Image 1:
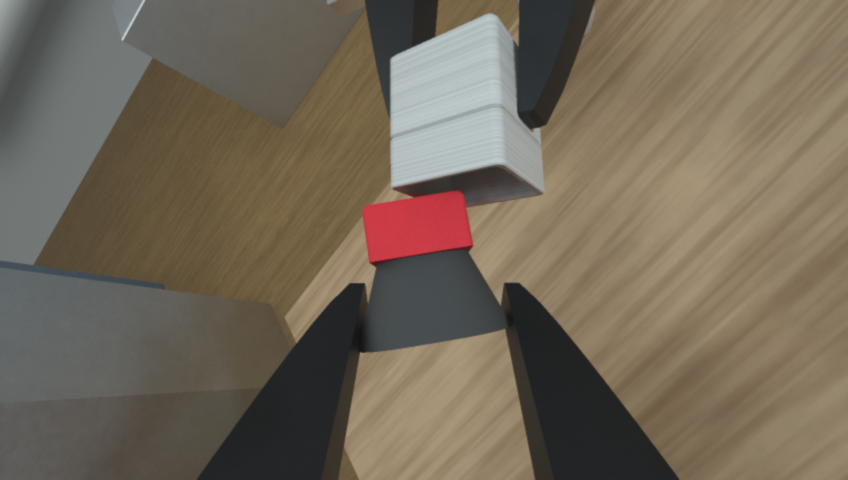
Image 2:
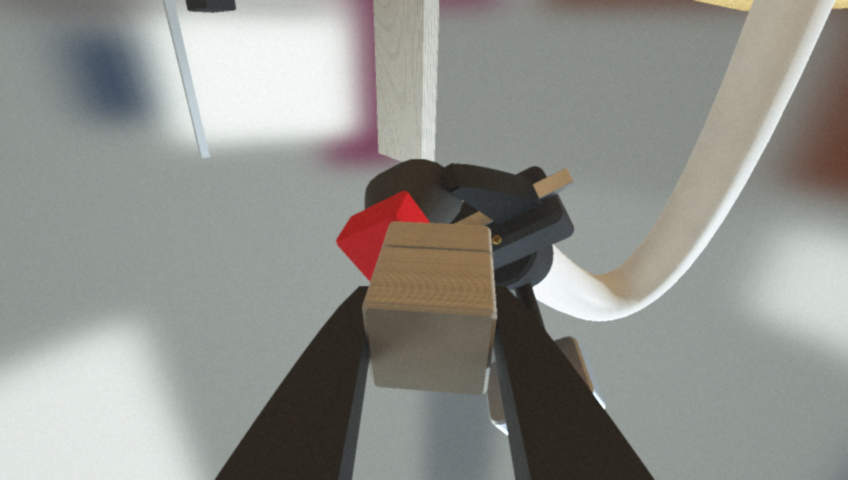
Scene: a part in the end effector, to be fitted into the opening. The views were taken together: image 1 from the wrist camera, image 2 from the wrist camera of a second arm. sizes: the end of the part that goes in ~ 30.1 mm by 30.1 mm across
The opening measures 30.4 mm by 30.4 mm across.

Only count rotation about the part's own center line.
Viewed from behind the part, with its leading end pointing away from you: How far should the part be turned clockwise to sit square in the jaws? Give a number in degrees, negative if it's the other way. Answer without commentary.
0

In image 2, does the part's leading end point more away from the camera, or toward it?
toward
